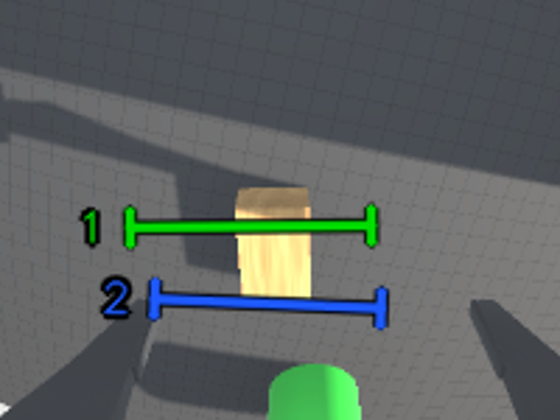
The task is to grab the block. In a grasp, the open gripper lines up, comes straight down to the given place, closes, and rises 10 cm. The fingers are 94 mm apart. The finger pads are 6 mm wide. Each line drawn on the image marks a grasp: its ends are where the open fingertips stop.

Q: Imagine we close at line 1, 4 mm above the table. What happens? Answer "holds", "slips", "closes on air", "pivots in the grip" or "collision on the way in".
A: holds
